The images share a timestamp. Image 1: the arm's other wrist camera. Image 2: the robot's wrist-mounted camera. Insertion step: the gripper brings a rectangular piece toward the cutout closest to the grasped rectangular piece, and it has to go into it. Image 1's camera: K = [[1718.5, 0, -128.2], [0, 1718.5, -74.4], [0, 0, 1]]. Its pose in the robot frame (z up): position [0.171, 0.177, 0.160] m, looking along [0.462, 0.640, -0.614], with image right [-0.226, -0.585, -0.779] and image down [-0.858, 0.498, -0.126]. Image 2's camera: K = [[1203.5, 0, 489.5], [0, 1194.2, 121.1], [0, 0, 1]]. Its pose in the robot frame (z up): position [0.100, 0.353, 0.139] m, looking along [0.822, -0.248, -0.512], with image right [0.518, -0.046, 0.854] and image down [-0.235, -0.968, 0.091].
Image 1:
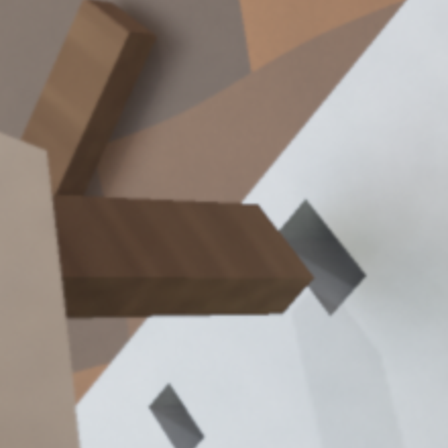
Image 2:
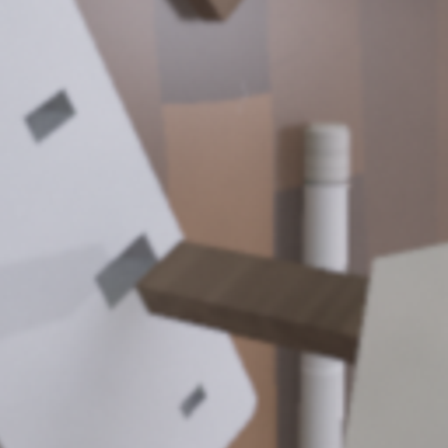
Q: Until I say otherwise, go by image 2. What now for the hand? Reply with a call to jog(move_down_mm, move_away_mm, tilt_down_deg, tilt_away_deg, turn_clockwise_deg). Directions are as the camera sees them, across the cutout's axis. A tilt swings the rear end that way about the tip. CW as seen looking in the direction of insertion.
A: jog(0.2, 0.3, 0, 0, 0)
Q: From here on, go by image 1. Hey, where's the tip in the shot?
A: [272, 258]
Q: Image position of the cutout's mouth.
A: [317, 256]
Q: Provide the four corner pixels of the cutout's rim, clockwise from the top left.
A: [305, 197], [367, 275], [330, 316], [271, 238]
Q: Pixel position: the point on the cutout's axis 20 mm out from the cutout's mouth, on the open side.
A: [198, 255]
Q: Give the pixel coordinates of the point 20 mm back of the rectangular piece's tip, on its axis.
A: [146, 256]
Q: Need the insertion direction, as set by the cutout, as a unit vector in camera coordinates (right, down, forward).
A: [0.78, 0.13, 0.61]
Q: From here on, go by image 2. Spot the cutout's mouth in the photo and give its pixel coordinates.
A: [127, 270]
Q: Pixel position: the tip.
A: [162, 276]
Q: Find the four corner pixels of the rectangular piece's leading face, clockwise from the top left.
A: [131, 284], [178, 239], [192, 268], [146, 314]
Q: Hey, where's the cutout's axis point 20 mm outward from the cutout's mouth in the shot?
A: [225, 291]
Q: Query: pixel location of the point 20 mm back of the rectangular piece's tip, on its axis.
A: [264, 298]
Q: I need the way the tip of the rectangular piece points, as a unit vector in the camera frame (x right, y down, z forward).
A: [-0.86, -0.09, 0.51]
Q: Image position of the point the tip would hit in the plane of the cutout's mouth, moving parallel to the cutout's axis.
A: [126, 268]
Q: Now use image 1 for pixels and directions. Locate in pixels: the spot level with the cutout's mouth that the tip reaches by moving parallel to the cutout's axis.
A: [316, 259]
